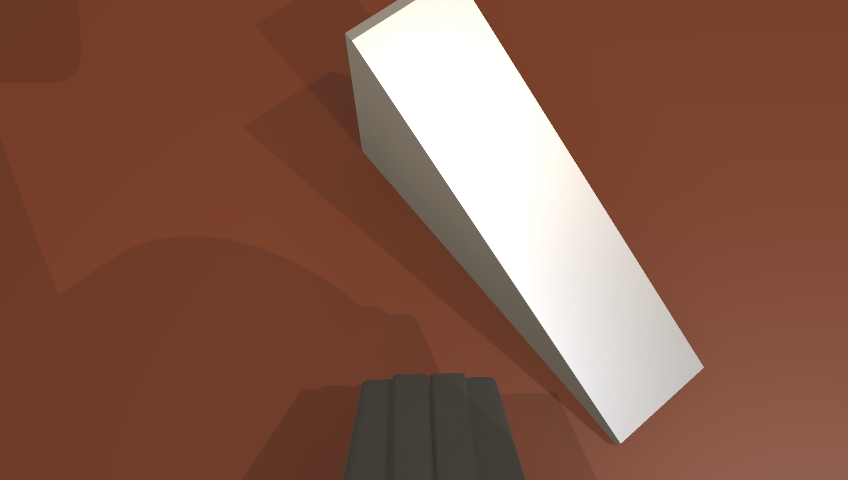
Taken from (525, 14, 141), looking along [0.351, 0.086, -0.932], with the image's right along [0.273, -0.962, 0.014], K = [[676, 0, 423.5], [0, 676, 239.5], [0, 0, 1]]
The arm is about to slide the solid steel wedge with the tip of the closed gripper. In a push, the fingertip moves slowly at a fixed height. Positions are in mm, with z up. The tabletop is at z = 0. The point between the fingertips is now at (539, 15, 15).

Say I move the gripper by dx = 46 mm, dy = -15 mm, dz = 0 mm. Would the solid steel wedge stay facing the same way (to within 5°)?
No
